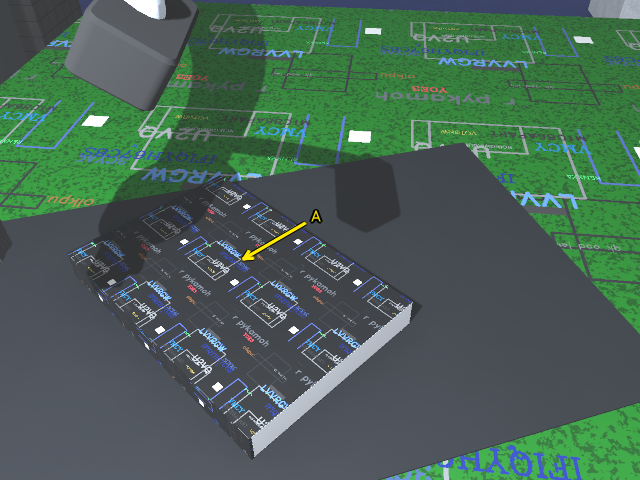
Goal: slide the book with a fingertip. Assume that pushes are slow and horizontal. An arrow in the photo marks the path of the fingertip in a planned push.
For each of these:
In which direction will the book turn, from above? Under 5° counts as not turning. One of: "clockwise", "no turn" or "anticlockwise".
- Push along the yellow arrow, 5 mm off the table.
anticlockwise
